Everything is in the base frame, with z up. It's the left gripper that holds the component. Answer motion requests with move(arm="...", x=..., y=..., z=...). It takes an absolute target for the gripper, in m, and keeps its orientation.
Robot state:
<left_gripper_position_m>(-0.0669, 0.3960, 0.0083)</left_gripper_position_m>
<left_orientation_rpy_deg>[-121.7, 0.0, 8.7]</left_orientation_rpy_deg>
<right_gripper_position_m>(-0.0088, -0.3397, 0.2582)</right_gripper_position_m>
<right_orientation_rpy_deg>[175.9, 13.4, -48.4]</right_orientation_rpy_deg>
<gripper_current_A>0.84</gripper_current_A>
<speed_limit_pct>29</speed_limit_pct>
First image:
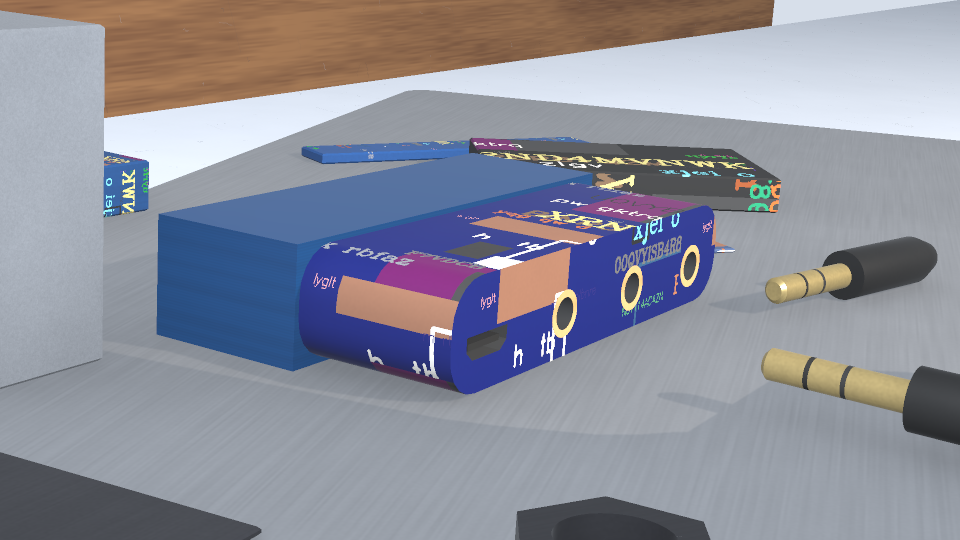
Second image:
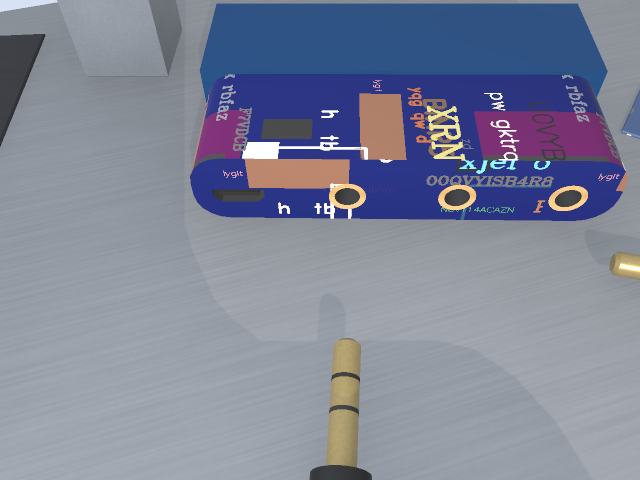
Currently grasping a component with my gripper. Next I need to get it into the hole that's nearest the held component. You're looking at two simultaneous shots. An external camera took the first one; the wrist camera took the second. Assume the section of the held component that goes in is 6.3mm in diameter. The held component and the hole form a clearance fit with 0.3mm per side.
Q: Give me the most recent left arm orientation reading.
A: [-121.7, 0.0, 8.7]
